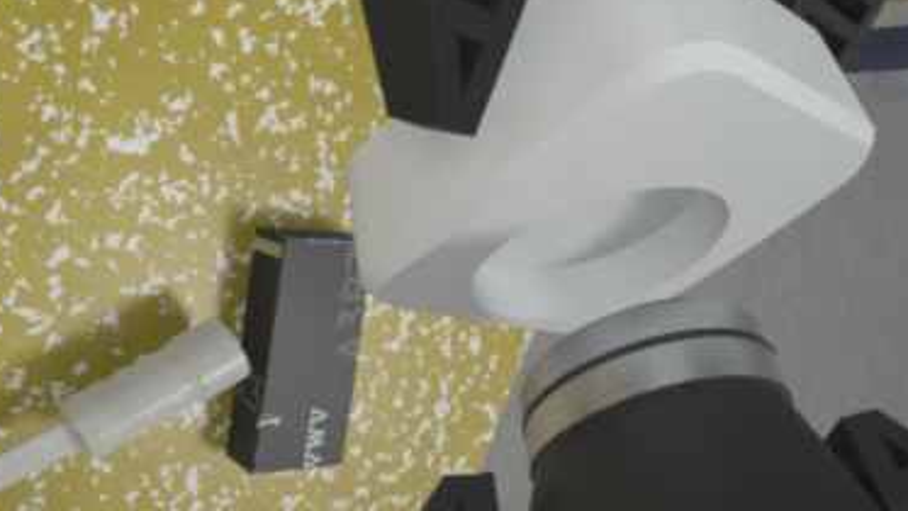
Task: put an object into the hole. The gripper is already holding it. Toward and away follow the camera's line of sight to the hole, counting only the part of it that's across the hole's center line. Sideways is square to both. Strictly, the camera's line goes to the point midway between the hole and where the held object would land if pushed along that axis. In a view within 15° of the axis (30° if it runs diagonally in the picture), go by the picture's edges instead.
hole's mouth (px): [603, 261]

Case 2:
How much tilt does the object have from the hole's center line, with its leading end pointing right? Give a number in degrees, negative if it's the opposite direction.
1
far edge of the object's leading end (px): [656, 418]

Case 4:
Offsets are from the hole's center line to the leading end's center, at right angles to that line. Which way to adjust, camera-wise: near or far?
Near.

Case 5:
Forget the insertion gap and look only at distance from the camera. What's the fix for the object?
Move it toward the camera.
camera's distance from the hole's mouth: 9.7 cm
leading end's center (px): [643, 369]
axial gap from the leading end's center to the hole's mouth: 13.0 mm

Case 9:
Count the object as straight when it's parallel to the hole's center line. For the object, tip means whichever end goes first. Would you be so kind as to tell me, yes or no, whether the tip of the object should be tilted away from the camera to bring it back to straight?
No
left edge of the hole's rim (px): [474, 301]
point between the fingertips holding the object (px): [667, 470]
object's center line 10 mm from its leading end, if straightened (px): [668, 455]
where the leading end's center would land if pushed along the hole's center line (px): [611, 266]
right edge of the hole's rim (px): [729, 214]
